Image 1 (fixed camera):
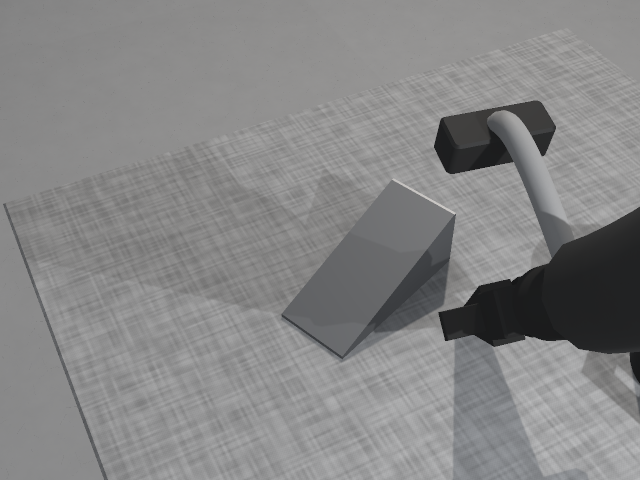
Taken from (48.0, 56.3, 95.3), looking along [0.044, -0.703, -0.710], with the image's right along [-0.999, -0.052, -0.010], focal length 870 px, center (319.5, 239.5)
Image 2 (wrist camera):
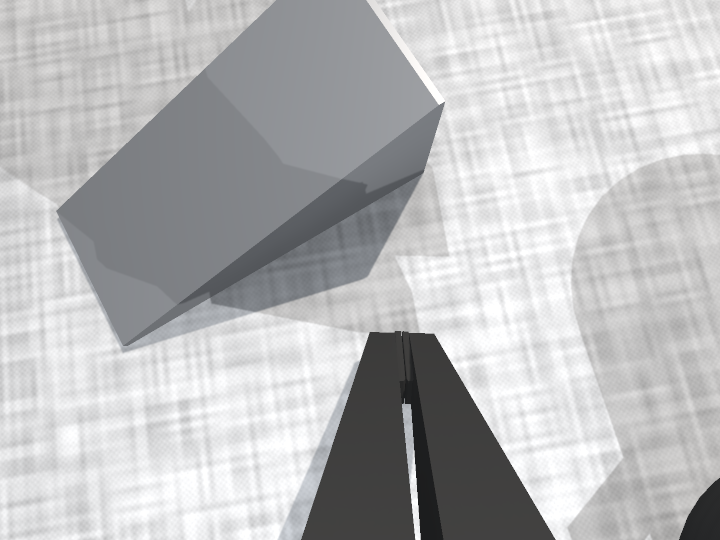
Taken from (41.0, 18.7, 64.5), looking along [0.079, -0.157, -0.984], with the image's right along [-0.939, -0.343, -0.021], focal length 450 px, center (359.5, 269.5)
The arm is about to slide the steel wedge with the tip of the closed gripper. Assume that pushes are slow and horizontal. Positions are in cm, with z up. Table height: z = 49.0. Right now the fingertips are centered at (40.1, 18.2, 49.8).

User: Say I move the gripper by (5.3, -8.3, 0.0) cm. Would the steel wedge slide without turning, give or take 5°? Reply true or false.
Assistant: false

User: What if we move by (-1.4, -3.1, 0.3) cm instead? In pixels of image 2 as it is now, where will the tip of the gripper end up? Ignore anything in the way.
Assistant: (473, 265)

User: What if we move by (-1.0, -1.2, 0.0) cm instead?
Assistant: (442, 318)
